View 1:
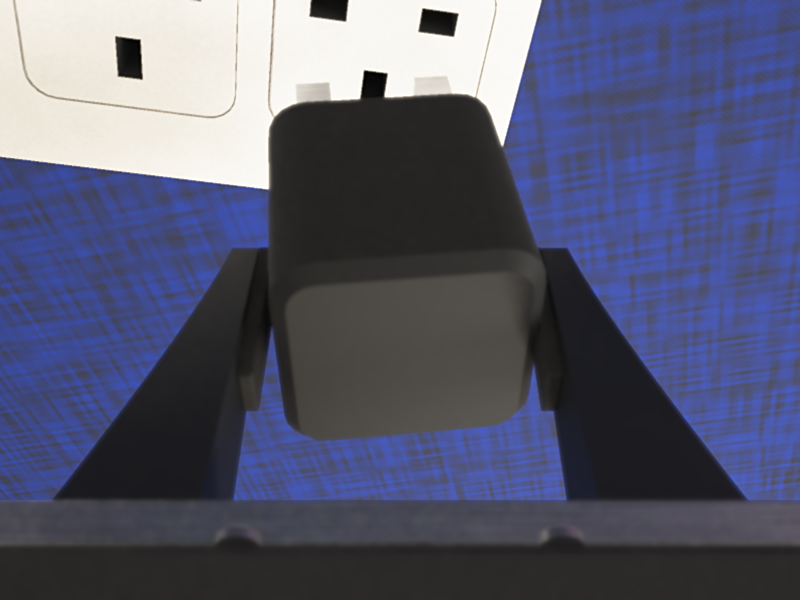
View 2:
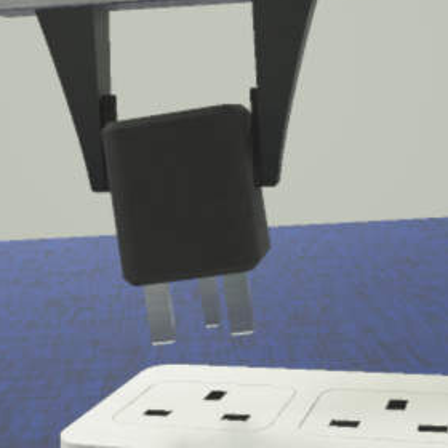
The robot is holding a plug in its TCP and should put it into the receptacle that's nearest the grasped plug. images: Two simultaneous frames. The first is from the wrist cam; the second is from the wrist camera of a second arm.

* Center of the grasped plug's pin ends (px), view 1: (372, 131)
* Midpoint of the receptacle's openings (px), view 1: (377, 58)
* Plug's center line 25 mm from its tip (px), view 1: (385, 209)
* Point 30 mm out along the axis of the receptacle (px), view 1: (374, 136)
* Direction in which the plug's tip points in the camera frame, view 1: [-0.11, -0.68, 0.72]
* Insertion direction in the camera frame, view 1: [0.00, -0.67, 0.74]
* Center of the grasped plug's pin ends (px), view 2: (210, 329)
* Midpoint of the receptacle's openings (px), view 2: (207, 403)
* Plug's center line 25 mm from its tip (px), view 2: (196, 241)
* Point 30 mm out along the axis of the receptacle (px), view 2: (202, 294)
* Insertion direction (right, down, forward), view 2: [0.05, 1.00, -0.03]
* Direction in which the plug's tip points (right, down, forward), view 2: [0.15, 0.99, -0.07]
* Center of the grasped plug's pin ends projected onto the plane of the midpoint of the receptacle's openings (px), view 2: (213, 397)
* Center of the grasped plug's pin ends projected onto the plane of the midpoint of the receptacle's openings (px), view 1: (374, 83)
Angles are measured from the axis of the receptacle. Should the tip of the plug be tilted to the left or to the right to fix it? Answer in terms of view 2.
The tip should be tilted to the left.
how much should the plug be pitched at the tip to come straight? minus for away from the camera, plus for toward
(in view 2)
-2°
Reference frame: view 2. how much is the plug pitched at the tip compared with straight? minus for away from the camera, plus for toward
+2°
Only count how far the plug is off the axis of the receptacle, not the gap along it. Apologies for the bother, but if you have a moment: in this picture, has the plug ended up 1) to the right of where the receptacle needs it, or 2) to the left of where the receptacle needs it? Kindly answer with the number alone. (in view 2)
1
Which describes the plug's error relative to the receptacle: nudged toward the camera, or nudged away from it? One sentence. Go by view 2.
It's nudged away from the camera.
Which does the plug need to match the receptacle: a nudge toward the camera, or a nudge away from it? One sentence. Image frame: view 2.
It needs a nudge toward the camera.
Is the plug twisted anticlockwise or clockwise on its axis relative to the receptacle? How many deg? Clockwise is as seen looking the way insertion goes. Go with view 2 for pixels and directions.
8 degrees anticlockwise
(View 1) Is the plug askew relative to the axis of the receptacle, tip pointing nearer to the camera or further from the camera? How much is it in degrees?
1 degree nearer
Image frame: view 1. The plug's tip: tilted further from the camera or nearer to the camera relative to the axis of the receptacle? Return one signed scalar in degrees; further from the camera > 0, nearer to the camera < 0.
-1
